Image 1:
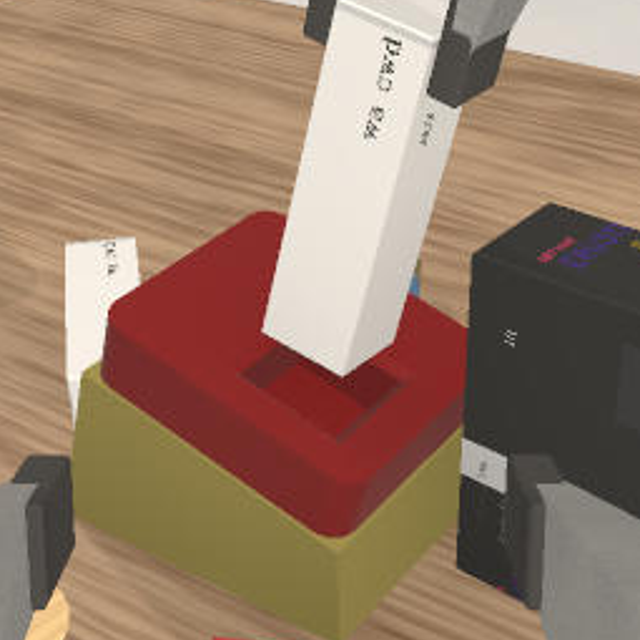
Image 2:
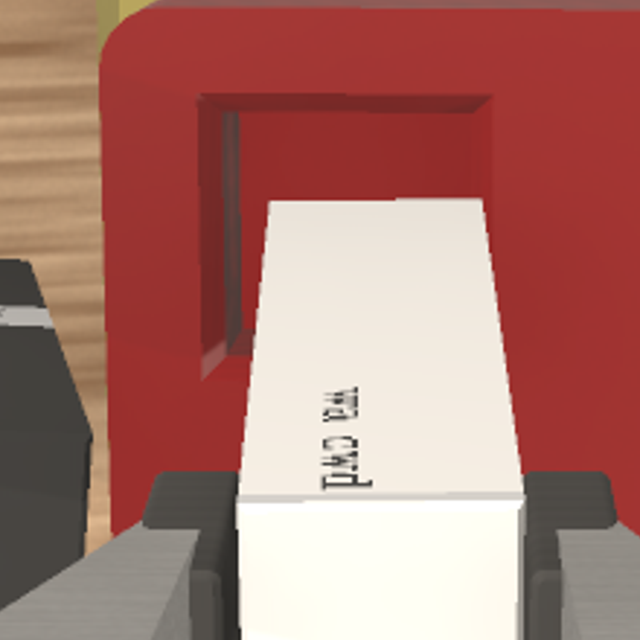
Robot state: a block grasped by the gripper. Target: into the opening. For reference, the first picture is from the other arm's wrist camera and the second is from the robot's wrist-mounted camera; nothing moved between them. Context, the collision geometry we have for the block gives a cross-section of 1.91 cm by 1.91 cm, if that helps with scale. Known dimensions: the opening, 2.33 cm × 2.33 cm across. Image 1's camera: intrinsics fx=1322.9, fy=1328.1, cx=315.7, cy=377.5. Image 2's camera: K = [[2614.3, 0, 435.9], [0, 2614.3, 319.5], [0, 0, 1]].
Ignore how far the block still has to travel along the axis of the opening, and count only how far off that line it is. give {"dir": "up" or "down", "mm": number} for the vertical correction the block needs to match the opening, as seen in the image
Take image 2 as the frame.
{"dir": "up", "mm": 5}

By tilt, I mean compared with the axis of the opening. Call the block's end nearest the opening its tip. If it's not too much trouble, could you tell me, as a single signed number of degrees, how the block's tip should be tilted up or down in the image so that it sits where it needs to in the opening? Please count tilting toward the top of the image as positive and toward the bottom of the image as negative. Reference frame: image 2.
-8°

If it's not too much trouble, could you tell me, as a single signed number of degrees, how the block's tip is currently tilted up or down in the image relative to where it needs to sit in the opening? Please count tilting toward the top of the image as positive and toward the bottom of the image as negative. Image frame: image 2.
+8°

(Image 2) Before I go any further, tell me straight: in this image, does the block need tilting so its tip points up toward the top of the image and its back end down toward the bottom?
No

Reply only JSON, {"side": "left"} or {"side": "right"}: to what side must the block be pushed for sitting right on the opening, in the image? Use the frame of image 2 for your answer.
{"side": "left"}

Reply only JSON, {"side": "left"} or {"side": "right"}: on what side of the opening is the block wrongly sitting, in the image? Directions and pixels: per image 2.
{"side": "right"}

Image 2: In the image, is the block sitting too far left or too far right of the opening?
Right

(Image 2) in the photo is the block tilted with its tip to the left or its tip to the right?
left

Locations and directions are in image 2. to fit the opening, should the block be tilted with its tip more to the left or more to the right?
right

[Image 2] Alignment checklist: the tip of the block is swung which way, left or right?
left
